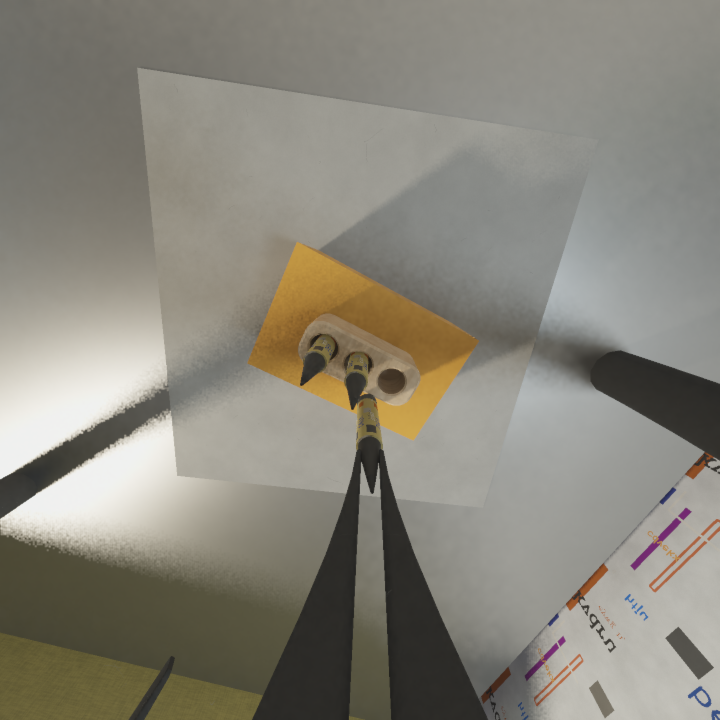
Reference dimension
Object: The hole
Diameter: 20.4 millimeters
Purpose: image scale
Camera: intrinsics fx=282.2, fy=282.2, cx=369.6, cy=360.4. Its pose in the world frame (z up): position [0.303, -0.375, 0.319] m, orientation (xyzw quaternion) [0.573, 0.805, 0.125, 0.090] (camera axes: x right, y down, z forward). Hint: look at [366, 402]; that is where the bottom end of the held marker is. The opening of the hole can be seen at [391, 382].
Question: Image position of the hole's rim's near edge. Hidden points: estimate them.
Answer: [390, 369]
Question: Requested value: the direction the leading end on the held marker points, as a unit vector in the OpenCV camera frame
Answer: [-0.03, -0.25, 0.97]
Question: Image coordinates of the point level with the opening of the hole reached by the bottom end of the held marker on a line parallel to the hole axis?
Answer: [367, 401]
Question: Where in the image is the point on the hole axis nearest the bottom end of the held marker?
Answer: [391, 383]
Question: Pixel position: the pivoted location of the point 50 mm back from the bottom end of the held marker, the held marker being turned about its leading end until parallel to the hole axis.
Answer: [365, 441]
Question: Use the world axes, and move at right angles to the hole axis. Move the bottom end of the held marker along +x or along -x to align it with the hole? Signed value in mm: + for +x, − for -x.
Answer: -20.6
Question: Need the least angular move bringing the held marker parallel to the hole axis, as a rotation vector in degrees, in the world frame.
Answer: [1, 4, 0]
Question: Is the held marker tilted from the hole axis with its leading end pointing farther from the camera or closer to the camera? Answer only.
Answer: farther
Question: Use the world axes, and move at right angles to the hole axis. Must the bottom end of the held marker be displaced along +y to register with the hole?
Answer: yes
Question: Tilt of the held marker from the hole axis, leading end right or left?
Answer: left
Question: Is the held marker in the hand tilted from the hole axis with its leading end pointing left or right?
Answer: left
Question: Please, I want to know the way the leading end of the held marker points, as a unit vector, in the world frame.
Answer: [0.06, -0.02, -1.00]
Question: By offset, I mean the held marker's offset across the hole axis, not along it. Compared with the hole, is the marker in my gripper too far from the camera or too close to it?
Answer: It's too far from the camera.
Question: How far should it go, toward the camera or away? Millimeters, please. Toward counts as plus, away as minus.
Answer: +14.2 mm
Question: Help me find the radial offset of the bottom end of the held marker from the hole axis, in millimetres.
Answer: 23.8 mm
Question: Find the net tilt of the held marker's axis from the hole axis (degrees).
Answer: 4°
